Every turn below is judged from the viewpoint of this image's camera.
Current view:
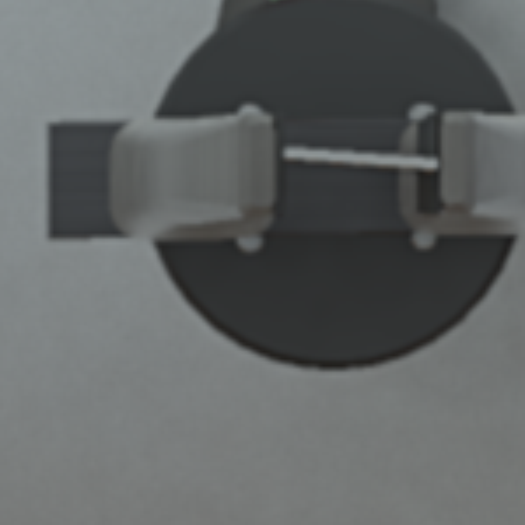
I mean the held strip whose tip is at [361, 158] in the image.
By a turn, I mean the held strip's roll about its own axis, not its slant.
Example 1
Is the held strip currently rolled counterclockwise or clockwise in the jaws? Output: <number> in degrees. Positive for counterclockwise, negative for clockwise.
-5
